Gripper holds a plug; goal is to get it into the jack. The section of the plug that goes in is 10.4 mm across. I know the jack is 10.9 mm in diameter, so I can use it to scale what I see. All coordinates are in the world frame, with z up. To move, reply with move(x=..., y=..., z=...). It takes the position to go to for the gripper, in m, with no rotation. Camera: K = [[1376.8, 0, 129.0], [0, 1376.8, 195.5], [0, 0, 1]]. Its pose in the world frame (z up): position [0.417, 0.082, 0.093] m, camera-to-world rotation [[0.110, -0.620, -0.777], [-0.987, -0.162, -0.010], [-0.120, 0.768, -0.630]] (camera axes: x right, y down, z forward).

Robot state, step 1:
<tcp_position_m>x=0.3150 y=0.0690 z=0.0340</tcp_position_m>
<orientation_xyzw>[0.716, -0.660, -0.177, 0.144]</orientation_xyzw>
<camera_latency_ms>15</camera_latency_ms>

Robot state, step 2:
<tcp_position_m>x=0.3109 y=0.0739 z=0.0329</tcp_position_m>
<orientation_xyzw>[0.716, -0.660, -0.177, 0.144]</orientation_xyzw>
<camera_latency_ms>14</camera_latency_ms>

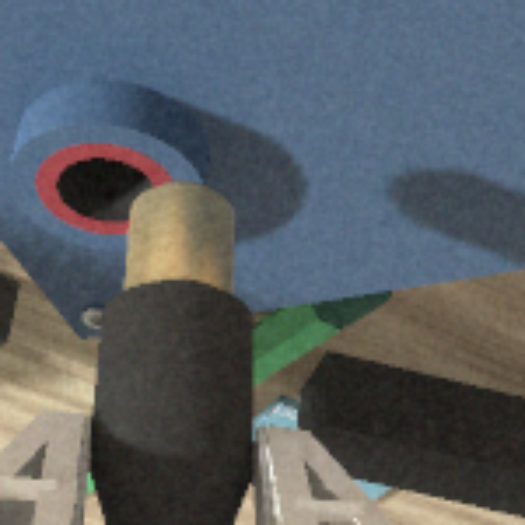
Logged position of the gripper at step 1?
x=0.3150 y=0.0690 z=0.0340
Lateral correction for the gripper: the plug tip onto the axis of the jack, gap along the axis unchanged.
move(x=0.3012, y=0.0817, z=0.0329)
